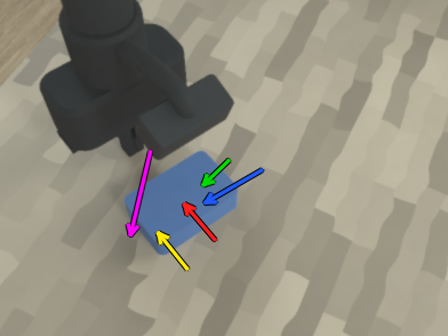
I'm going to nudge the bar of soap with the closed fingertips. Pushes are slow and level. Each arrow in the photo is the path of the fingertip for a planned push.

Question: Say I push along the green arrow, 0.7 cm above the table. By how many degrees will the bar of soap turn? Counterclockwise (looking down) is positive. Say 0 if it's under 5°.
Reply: 0
